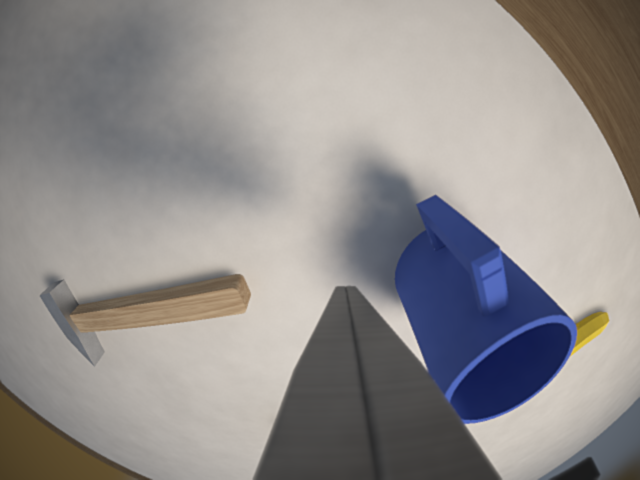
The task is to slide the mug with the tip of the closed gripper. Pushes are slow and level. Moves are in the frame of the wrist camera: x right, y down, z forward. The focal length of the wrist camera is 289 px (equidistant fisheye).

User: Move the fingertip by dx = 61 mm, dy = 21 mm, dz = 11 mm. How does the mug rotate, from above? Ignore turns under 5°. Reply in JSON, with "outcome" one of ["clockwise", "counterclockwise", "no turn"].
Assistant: {"outcome": "no turn"}

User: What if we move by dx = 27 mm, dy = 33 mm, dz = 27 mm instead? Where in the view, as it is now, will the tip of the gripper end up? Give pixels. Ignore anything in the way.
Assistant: (392, 345)

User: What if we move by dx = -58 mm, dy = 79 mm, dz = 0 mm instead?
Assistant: (219, 445)
